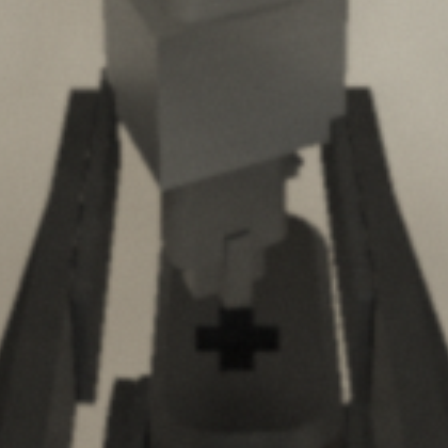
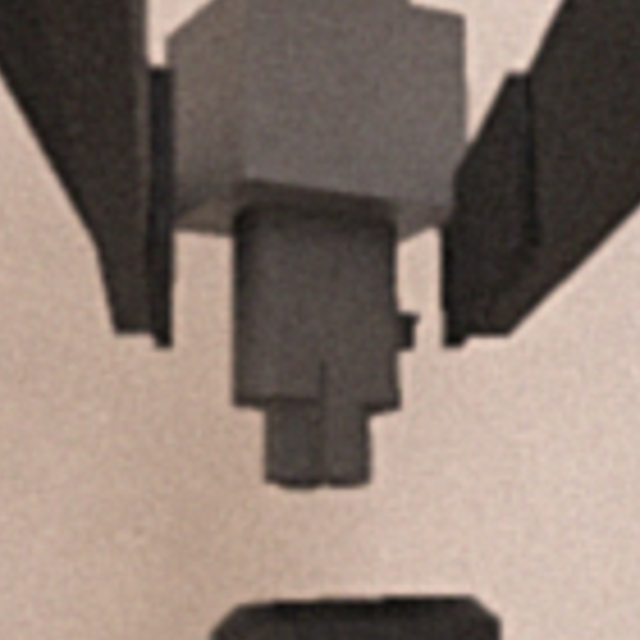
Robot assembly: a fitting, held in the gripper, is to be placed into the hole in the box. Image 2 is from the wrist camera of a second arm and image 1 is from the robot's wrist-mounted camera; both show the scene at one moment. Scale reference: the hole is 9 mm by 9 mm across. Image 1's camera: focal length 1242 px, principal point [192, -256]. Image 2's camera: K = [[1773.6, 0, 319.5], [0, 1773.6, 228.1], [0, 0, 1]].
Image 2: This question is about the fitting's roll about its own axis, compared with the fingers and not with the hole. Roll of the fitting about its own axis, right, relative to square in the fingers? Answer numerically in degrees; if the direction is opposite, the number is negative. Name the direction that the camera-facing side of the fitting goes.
+23
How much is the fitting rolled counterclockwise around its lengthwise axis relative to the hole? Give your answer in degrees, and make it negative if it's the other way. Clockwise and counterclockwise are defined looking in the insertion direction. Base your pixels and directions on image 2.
+24
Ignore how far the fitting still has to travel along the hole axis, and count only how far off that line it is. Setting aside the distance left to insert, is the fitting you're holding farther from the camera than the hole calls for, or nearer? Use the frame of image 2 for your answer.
Nearer
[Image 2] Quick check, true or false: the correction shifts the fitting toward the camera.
False
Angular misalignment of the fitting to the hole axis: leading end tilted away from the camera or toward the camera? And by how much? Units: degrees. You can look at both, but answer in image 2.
0°
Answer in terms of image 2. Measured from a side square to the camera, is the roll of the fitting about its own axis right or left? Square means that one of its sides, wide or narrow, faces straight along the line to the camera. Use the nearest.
Right
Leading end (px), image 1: [224, 280]
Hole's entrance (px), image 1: [236, 336]
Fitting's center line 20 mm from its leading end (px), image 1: [222, 122]
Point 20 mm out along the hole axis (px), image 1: [230, 186]
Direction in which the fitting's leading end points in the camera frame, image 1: [0.02, 0.94, 0.34]
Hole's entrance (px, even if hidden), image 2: [335, 609]
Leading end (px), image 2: [317, 484]
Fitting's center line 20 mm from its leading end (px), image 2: [314, 227]
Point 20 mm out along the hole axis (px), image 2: [324, 345]
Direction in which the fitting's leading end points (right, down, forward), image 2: [0.01, 0.96, -0.27]
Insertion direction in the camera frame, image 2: [0.04, 0.96, -0.27]
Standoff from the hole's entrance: 9 mm
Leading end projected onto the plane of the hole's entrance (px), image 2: [322, 608]
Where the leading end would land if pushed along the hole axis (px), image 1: [226, 346]
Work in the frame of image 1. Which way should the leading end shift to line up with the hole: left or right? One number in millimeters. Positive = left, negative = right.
-1
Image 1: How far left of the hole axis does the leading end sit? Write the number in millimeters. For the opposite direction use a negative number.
+1
